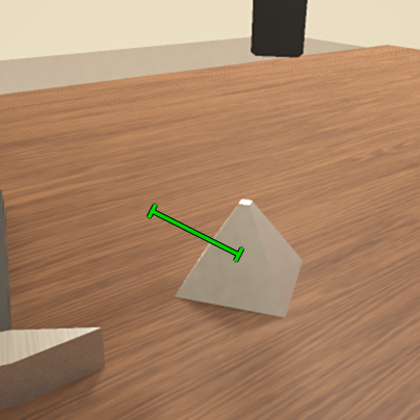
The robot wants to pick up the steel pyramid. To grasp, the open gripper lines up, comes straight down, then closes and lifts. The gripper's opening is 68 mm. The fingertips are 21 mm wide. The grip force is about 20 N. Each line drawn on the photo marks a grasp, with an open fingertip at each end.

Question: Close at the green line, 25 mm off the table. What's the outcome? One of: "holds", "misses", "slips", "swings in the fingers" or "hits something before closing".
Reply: hits something before closing
